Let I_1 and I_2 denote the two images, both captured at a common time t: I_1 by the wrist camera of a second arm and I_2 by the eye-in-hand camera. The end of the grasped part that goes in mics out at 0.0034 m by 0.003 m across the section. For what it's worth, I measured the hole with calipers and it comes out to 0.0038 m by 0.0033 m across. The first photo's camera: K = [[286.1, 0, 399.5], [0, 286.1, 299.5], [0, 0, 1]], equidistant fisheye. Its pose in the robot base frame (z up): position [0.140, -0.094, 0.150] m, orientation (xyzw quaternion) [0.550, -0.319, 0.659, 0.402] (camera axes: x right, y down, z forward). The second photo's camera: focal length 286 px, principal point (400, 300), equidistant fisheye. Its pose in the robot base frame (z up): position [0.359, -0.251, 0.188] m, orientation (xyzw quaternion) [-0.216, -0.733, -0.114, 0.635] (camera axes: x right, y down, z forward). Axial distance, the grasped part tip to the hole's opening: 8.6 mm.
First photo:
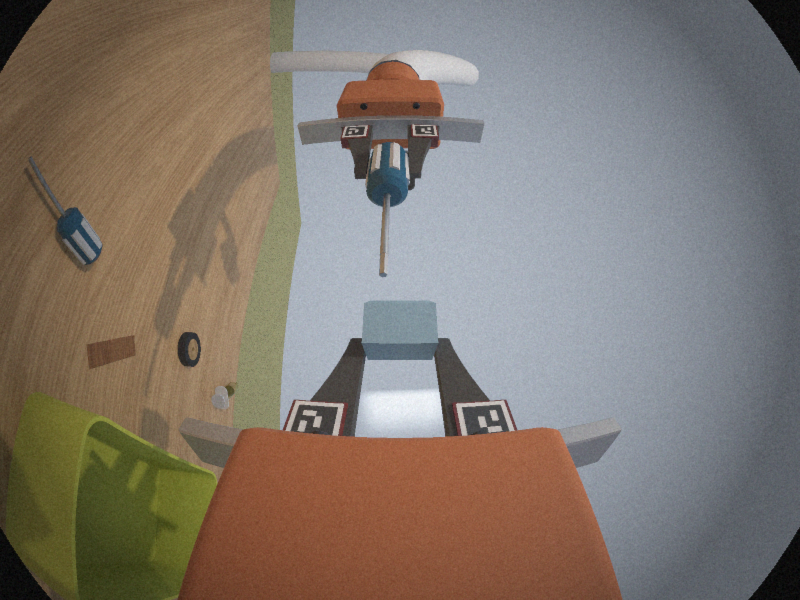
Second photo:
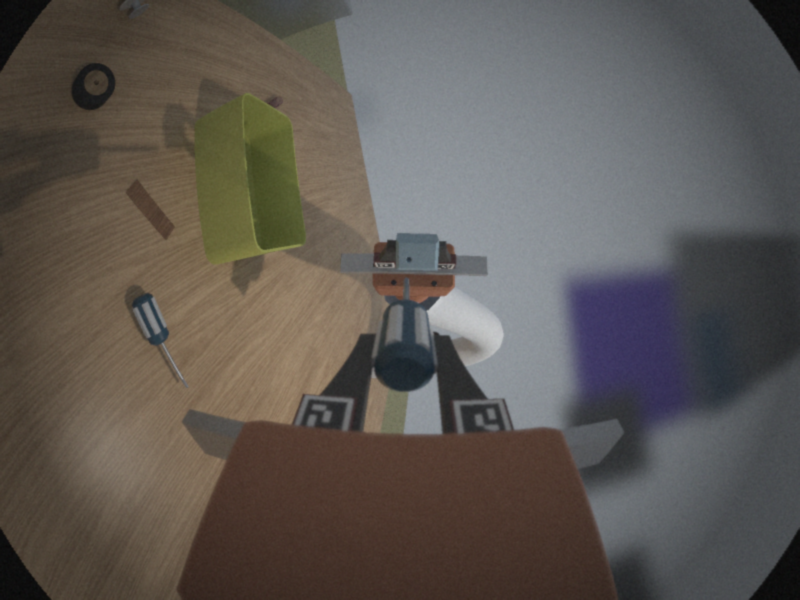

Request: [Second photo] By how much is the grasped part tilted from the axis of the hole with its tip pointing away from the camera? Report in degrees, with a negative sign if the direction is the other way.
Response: 3
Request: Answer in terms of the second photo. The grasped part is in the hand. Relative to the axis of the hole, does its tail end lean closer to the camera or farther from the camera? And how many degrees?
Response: closer, 3 degrees
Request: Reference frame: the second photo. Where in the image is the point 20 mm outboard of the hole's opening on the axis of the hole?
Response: (408, 271)
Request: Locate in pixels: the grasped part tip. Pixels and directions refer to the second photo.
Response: (406, 279)
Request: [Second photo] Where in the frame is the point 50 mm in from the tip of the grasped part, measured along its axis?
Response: (405, 318)
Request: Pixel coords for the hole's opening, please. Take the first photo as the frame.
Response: (386, 307)
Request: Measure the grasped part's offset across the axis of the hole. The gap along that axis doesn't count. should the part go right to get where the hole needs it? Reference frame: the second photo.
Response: yes
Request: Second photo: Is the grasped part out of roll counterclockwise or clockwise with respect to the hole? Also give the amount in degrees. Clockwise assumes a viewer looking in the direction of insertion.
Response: Hard to tell from this view: somewhere between 26 degrees clockwise and 19 degrees counterclockwise. I'd look again from closer, or from another side.
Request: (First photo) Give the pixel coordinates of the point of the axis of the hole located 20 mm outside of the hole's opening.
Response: (387, 266)
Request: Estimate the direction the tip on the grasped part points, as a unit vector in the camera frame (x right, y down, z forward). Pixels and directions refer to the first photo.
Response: [0.00, 0.85, -0.52]
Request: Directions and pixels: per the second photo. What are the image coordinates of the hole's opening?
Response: (408, 259)
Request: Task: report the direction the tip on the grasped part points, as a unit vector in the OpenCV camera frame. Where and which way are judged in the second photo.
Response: [0.03, -0.41, 0.91]
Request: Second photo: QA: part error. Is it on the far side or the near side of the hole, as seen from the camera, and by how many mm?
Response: Far side, 10.1 mm
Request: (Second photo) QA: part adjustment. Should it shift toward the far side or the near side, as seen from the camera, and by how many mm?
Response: Near side, 10.1 mm
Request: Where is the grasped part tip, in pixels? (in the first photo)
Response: (383, 275)
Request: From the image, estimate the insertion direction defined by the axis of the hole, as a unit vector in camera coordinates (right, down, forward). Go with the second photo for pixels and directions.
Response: [0.03, -0.45, 0.89]
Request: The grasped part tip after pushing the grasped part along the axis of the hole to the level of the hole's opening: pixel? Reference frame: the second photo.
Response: (406, 274)
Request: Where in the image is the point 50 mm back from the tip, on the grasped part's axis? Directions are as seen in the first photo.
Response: (386, 194)
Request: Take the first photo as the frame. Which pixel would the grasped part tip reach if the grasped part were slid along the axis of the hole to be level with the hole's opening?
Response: (382, 294)
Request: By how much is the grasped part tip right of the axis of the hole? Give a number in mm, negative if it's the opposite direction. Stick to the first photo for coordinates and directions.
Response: -1.8
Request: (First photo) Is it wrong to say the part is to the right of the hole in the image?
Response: Yes
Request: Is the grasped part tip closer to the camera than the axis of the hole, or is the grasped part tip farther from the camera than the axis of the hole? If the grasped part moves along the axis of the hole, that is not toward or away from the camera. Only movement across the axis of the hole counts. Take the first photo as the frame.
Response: closer
